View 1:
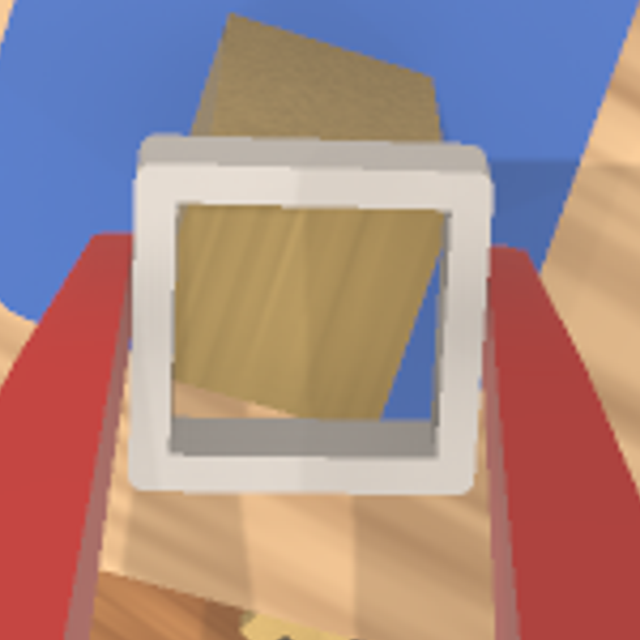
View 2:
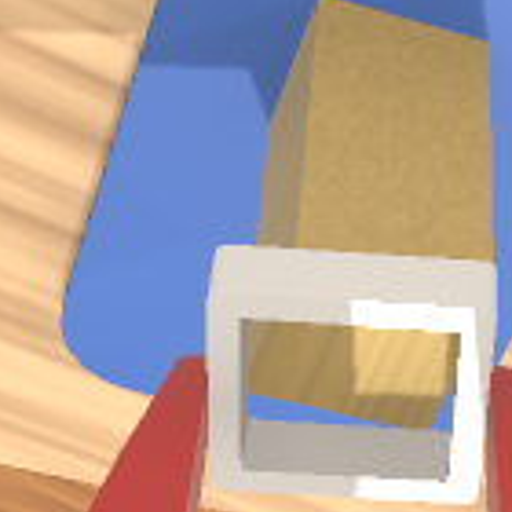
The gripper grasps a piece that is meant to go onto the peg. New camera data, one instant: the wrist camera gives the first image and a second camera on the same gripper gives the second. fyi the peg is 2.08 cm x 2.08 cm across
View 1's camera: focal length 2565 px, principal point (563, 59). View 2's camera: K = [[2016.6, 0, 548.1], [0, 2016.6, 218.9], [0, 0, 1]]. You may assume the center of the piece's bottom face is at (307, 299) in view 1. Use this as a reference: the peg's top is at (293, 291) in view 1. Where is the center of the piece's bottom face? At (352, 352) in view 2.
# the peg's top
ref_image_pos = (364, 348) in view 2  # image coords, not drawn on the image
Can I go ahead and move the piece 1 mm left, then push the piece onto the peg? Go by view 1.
Not yet. Tilt the piece's rear end 2.2° to the near side, pivoting on its leading end. Roll it 15.7° clockwise, as seen from its rear end. Then make that move, and push it straight on.
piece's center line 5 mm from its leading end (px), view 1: (308, 322)
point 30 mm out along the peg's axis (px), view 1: (288, 434)
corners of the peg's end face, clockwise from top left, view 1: (210, 138), (453, 213), (373, 438), (133, 368)
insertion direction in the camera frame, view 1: [-0.09, -0.25, 0.96]
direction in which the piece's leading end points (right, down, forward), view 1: [-0.11, -0.29, 0.95]
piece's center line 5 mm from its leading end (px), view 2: (349, 387)
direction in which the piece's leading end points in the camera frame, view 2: [-0.01, -0.64, 0.77]
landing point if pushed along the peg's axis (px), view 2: (353, 345)
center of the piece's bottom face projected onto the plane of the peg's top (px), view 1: (307, 295)
